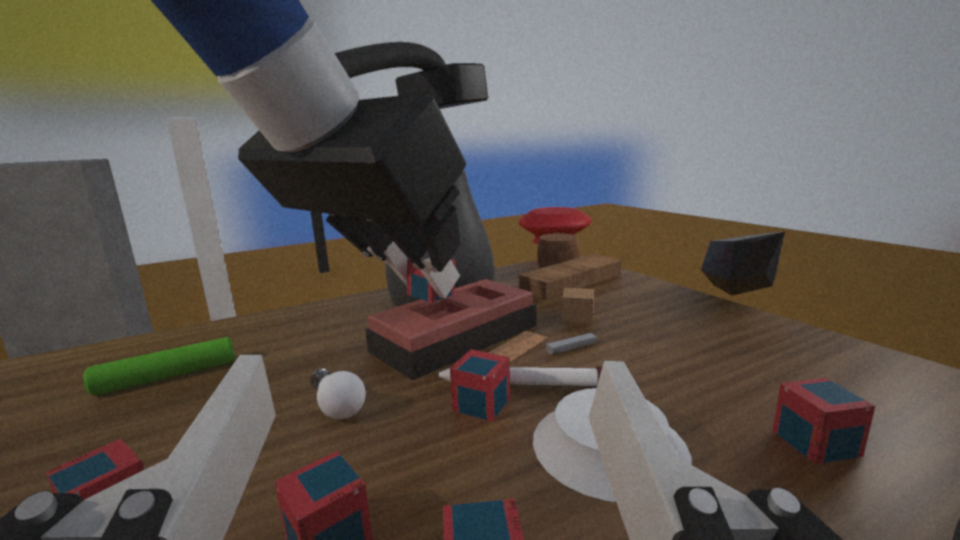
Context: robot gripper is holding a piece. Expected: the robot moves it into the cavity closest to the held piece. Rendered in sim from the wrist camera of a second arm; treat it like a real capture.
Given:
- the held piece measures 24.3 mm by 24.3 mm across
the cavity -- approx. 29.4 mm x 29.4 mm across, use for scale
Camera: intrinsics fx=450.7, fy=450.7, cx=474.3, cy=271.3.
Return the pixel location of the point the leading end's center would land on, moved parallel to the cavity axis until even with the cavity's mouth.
(431,305)
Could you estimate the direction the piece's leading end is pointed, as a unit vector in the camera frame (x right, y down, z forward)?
[-0.05, 0.96, 0.28]
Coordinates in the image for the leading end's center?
(430,294)
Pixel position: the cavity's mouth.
(438,307)
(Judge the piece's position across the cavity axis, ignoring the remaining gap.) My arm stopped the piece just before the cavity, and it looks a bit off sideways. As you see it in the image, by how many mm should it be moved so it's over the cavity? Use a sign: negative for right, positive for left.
-5.1 mm
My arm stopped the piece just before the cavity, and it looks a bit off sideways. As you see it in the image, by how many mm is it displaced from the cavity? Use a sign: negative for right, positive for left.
+5.1 mm
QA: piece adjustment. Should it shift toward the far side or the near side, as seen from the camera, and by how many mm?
Near side, 5.9 mm
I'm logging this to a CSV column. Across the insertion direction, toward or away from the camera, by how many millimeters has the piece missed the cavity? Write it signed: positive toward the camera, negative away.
-5.9
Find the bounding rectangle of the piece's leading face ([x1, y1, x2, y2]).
[406, 287, 454, 303]
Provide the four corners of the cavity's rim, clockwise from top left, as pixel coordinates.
(410,308), (442,297), (467,307), (434,318)
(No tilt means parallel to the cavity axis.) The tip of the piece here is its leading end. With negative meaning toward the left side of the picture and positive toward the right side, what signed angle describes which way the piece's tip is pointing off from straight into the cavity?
-5°
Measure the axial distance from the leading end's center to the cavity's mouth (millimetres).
8.1
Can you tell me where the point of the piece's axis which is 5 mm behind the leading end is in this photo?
(430,288)
